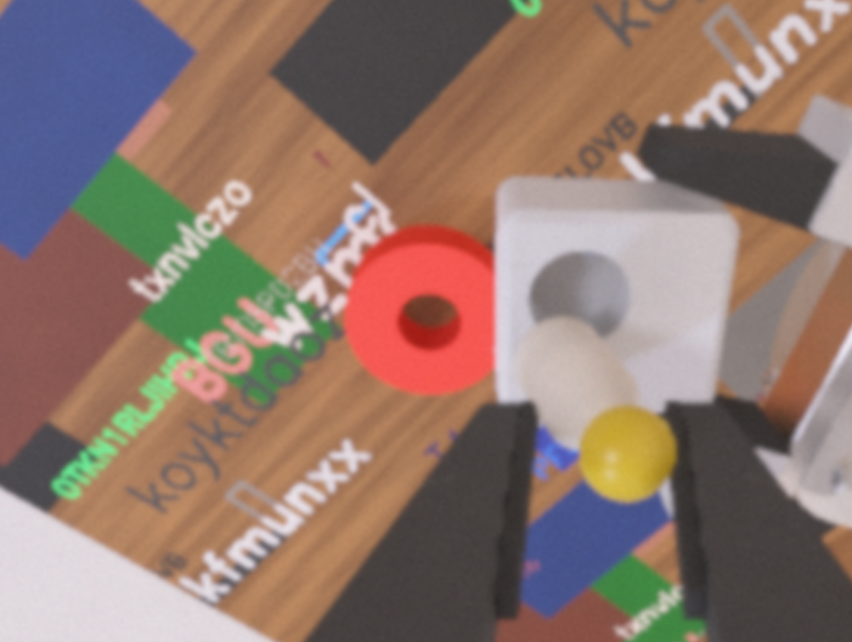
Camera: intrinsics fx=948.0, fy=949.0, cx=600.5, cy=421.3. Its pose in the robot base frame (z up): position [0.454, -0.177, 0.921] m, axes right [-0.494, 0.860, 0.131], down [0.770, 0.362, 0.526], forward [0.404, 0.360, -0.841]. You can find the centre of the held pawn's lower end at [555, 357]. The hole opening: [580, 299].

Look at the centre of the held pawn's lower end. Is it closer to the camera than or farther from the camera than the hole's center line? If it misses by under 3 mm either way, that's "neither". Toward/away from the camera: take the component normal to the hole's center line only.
farther
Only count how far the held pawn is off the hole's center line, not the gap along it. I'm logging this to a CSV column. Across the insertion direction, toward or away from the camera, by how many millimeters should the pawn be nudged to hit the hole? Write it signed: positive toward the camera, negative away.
7.5
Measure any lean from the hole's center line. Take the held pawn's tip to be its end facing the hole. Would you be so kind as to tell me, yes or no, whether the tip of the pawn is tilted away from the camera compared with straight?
No
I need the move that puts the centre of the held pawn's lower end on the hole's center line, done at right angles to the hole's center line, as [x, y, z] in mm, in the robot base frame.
[-9.2, -0.8, 0.0]
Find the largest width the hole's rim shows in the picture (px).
103 px
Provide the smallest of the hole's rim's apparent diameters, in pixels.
93 px
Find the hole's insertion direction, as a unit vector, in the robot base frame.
[0.00, 0.00, -1.00]
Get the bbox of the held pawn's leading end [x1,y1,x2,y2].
[515, 318, 595, 394]
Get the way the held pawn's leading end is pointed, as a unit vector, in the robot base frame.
[0.12, -0.21, -0.97]
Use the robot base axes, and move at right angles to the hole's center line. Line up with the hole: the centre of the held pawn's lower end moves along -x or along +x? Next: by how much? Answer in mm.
-x, 9.2 mm
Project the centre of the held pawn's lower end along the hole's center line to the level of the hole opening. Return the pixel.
[554, 352]
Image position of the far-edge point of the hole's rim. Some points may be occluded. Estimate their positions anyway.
[589, 344]
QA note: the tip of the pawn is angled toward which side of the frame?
Left
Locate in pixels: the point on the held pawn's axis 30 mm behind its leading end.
[636, 465]
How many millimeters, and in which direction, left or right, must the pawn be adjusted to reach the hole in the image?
5.3 mm, right
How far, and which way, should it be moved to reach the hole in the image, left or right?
5.3 mm right
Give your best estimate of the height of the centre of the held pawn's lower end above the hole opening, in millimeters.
1.7 mm
